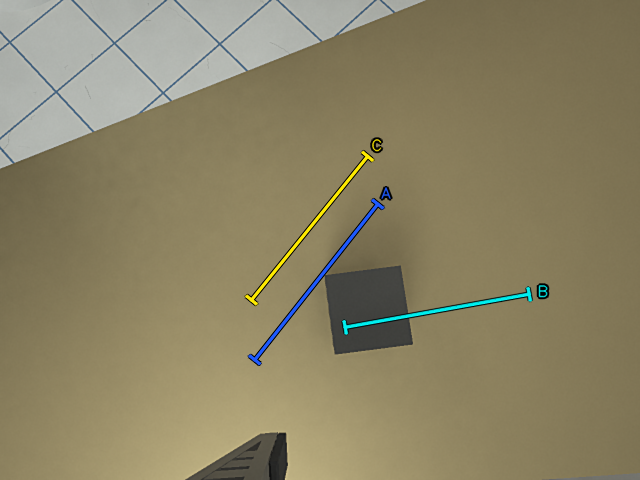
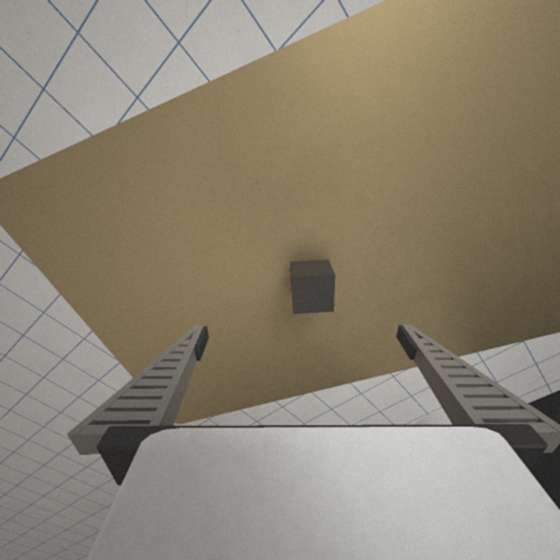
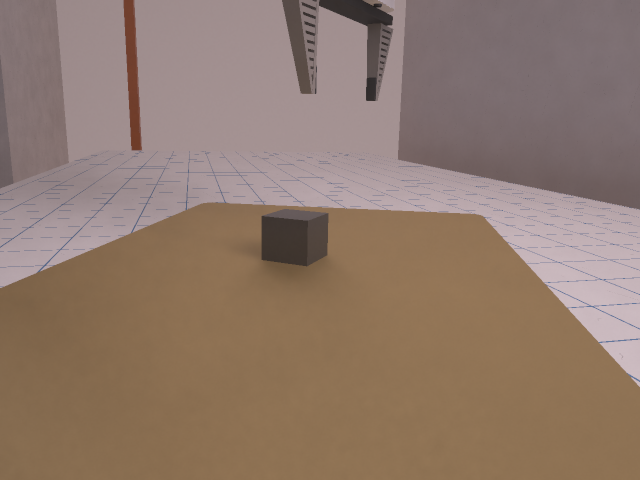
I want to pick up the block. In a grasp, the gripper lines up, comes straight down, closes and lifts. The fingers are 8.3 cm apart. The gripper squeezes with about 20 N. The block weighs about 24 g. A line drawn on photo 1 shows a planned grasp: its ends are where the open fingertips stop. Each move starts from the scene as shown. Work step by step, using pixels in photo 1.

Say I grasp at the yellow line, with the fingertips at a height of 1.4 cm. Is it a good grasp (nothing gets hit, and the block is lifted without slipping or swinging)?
Open fingertips: (251, 300) and (367, 156)
Way in: clear.
Between the pads: nothing. They close 1.5 cm to the side of it.
Answer: No.

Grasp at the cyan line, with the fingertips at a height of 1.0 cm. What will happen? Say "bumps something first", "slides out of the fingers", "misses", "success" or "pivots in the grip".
Open fingertips: (345, 327) and (529, 294)
Way in: a finger hits the block at (348, 338).
Answer: bumps something first
